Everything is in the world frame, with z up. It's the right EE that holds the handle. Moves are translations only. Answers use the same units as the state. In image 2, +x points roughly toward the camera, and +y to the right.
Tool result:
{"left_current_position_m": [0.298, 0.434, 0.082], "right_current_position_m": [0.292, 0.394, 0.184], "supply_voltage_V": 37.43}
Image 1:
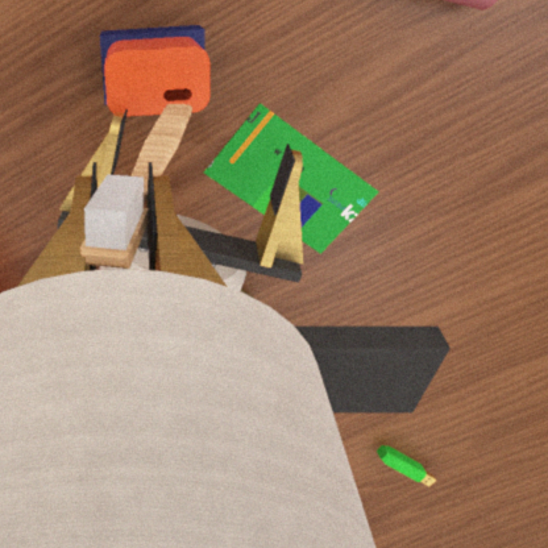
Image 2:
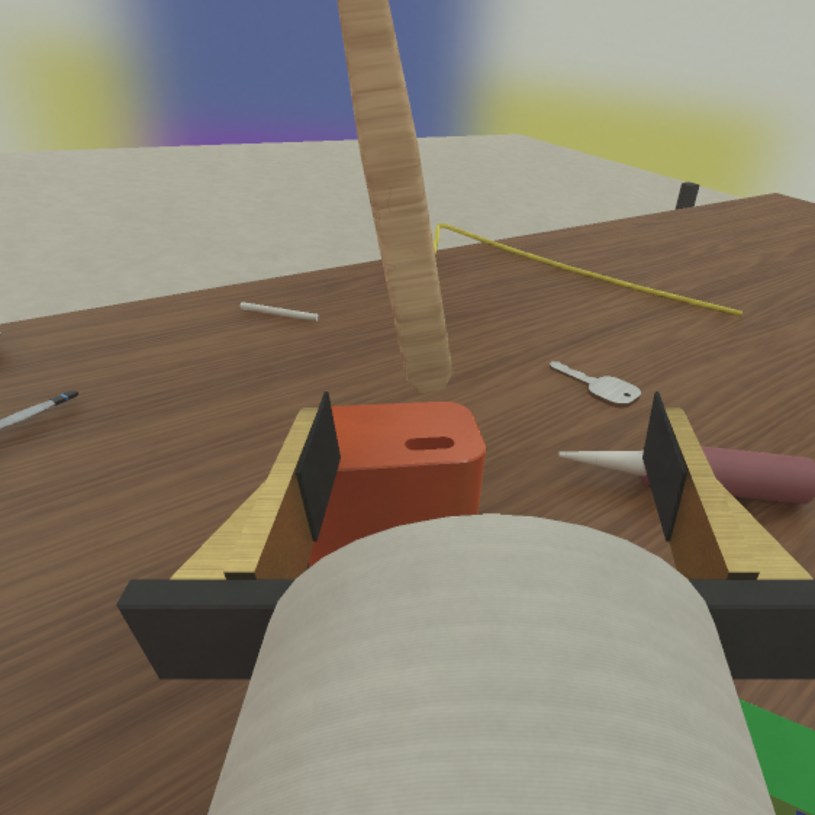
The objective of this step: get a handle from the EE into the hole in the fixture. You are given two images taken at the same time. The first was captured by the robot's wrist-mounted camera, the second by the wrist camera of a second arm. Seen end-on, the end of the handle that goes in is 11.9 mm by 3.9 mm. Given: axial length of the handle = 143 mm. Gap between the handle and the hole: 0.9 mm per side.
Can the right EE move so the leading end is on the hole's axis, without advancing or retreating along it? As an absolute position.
[0.290, 0.394, 0.184]
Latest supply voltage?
37.43 V
